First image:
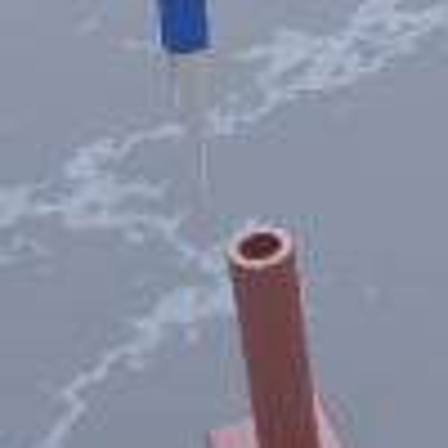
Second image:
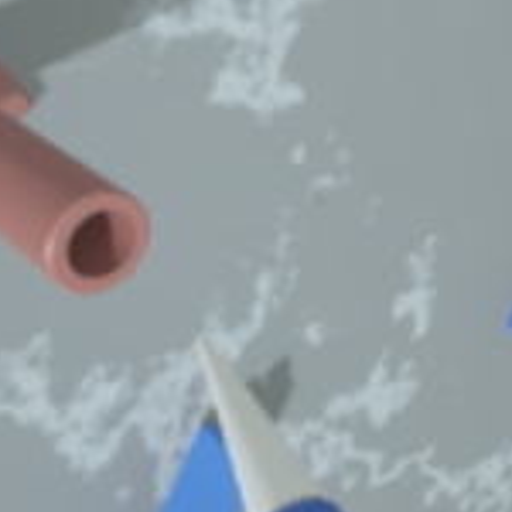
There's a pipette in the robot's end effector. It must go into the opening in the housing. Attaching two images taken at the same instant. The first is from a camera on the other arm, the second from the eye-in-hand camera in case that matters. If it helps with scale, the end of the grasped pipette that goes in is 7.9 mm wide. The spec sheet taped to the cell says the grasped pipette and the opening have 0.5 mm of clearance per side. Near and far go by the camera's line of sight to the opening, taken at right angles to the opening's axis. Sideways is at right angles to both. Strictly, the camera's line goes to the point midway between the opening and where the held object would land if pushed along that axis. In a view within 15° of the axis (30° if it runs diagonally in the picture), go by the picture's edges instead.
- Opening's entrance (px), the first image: [259, 246]
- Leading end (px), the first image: [202, 199]
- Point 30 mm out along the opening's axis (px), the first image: [241, 121]
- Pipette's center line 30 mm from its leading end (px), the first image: [186, 47]
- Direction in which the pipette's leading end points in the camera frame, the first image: [0.06, 0.98, 0.20]
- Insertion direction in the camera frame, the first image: [0.03, 0.87, 0.48]
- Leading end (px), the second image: [205, 343]
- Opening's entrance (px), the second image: [102, 244]
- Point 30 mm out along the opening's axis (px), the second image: [253, 356]
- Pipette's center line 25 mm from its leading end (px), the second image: [279, 493]
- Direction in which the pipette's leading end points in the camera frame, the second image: [-0.47, -0.45, 0.76]
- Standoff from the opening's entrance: 14.4 mm
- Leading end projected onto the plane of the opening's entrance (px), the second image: [139, 293]
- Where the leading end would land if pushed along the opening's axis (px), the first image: [212, 257]
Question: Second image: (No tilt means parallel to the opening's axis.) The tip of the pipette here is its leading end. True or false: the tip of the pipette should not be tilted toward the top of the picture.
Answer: True
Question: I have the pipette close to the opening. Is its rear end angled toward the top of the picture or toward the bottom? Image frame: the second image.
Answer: Bottom
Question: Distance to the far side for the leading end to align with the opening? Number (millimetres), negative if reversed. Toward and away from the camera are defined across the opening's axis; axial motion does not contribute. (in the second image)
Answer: -9.3
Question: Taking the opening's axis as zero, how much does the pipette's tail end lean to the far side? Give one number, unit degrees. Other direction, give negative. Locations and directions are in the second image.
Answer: -8
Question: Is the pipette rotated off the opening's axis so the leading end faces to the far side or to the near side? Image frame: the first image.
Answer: Near side
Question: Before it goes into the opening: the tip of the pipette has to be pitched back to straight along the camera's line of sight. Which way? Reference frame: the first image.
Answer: Away from the lens
